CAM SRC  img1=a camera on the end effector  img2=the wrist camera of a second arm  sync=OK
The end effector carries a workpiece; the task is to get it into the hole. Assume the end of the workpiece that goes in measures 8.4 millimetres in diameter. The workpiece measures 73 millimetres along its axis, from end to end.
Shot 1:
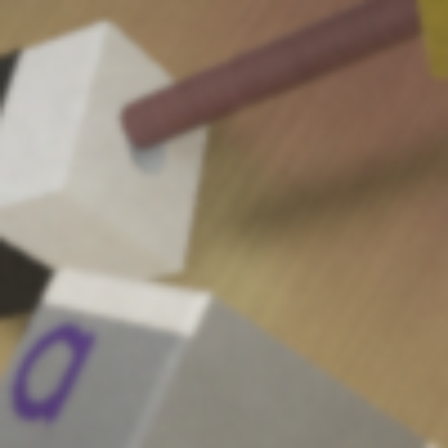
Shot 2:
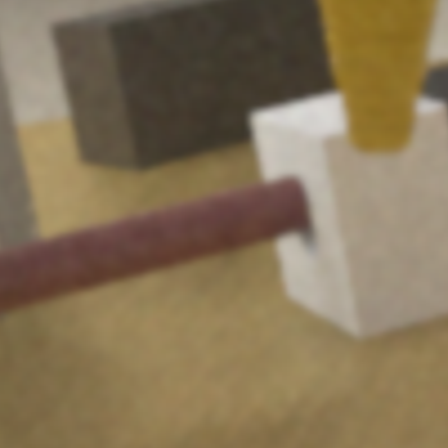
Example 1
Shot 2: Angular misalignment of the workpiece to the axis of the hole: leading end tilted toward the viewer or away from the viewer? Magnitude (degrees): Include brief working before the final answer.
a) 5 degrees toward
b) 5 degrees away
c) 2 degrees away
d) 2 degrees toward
If it were straight, the workpiece would be seen about 74° from end-on
It's seen about 69° from end-on
Its tail end leans 74 - 69 = 5° toward the viewer, so its leading end points away from the viewer
Final answer: b
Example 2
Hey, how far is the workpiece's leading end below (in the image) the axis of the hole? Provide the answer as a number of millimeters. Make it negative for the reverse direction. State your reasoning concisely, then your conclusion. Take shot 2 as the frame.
Leading end at [299, 202], hole at [304, 224]
Gap along the axis ≈ 0.6 mm
Pushed straight in, it lands at [302, 201]
Its miss has a component of 22.2 px toward the top of the picture
Scale that way ≈ 7.12 px/mm
Offset = 22.2 / 7.12 = 3.1 mm
Final answer: -3.1
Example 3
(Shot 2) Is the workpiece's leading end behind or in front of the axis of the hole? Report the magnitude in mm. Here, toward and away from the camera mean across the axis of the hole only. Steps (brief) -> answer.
Shot 2: leading end at [299, 202], hole at [304, 224]
Shot 1: leading end at [137, 126], hole at [146, 146]
Let g be the gap along the axis, d the offset away from shot 2's camera, and s the offset downward in shot 2
s ≈ -3.1 mm
In shot 2 it looks -0.1 mm out along the axis: 0.96 g + 0.27 d = -0.1
In shot 1 it looks -3.5 mm across the axis (down is positive): 0.86 d + 0.5 s = -3.5
Solving: g = 0.5 mm, d = -2.3 mm
Final answer: 2.3 mm in front
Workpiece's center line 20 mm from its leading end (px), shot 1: [239, 83]
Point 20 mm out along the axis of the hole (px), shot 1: [248, 115]
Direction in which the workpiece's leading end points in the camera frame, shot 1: [-0.89, 0.35, 0.29]
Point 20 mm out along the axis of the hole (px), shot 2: [168, 260]
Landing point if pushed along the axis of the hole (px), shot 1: [134, 127]
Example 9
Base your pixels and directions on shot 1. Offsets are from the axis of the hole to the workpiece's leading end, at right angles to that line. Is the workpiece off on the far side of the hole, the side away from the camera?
No
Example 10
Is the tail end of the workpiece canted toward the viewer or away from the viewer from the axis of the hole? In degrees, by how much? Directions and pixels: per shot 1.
3 degrees away
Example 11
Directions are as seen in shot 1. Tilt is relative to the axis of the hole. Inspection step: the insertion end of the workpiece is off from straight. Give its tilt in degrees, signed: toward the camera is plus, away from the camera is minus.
3°
